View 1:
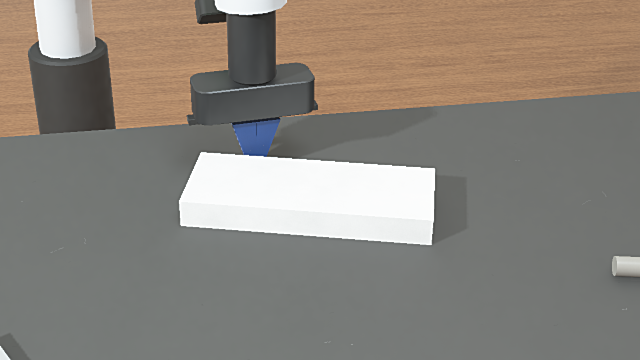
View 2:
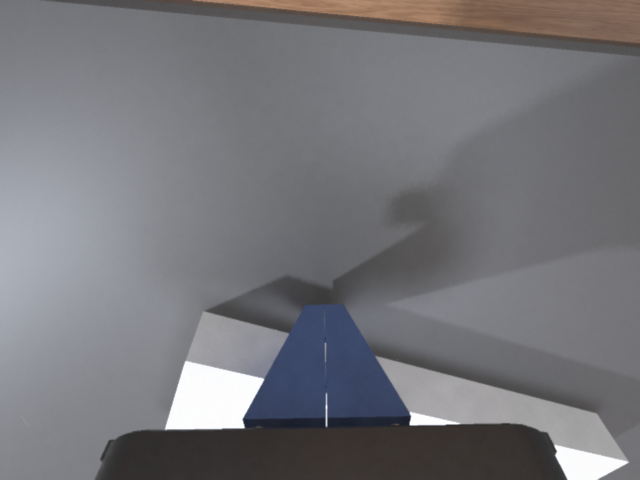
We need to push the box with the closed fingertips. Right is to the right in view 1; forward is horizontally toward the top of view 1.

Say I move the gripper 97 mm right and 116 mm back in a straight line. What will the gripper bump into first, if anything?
The box
